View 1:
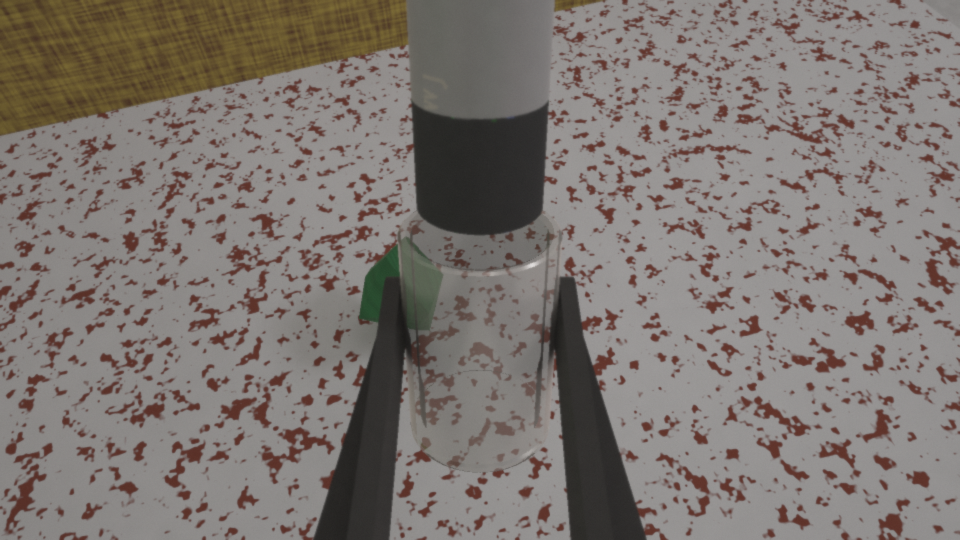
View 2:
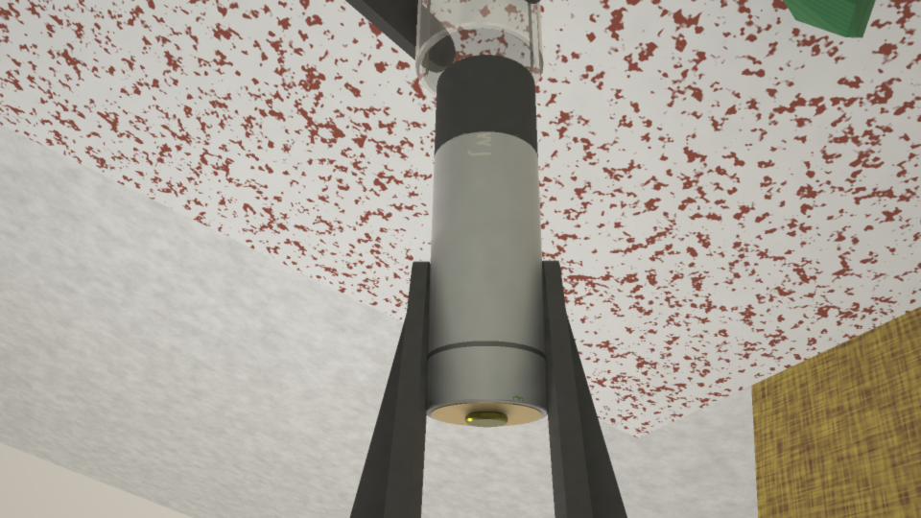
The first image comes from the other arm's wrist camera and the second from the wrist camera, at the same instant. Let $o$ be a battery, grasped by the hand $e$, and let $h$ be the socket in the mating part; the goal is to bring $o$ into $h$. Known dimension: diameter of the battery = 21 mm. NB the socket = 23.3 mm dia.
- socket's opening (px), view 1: [479, 230]
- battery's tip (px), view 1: [479, 206]
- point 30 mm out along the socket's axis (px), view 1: [479, 47]
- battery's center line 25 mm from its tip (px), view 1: [480, 54]
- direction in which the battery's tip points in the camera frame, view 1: [0.00, 0.85, 0.53]
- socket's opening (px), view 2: [479, 69]
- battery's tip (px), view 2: [485, 87]
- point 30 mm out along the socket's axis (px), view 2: [479, 191]
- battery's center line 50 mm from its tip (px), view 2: [486, 306]
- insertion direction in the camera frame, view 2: [0.01, -0.91, 0.42]
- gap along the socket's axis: 3.5 mm
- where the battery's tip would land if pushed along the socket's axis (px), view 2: [485, 74]
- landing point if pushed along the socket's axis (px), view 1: [479, 224]

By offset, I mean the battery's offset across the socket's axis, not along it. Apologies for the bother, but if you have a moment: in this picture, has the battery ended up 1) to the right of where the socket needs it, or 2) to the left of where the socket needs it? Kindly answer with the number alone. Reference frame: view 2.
1

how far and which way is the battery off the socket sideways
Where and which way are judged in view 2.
1.4 mm right

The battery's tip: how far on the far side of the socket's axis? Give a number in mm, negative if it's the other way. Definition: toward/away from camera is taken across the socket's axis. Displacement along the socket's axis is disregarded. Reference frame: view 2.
1.4

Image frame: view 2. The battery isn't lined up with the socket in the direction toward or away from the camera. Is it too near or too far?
Too far

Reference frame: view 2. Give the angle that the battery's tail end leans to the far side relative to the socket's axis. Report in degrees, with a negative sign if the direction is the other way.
0
